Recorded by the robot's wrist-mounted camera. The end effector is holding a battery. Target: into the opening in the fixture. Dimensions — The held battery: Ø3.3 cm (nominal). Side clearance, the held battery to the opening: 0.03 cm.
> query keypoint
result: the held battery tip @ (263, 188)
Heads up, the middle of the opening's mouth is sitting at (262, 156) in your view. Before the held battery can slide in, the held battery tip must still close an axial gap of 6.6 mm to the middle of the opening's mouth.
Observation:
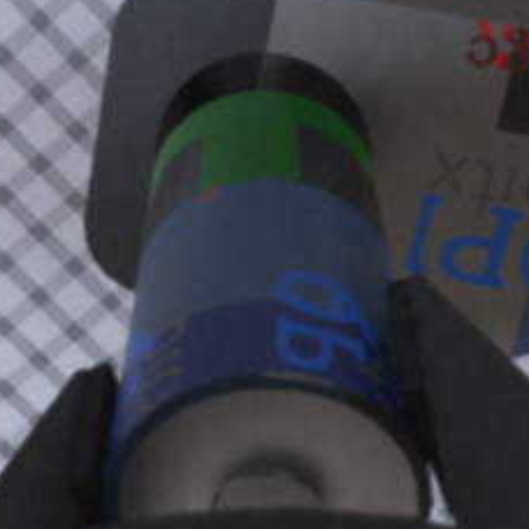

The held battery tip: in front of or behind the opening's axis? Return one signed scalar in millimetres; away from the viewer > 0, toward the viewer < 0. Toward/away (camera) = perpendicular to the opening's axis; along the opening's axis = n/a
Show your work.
Tip at (263, 188), opening at (262, 156)
Gap along the axis ≈ 6.6 mm
Pushed straight in, it lands at (265, 171)
Its miss has a component of 15.3 px away from the viewer
Scale that way ≈ 6.04 px/mm
Offset = 15.3 / 6.04 = 2.5 mm
=> 2.5

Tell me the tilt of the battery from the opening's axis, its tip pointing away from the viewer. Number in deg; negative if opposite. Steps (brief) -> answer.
Tip at (263, 188)
50 mm back along its center line: (267, 428)
If it were straight, that would be at (245, 375)
The difference has a component of 54.1 px away from the viewer
At about 8.18 px/mm, that's 54.1 / 8.18 = 6.6 mm
Its rear end leans asin(6.6 / 50) = 8° that way, so its tip points toward the viewer
=> -8

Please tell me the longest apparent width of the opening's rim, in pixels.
217 px

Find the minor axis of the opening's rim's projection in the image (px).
201 px

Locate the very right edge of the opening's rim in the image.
(370, 167)

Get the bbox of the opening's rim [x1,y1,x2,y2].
[154, 52, 371, 254]

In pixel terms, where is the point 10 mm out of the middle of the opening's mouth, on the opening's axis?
(259, 181)

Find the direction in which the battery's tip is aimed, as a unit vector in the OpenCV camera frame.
[0.01, -0.39, 0.92]

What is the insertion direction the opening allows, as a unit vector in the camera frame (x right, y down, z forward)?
[0.05, -0.26, 0.97]
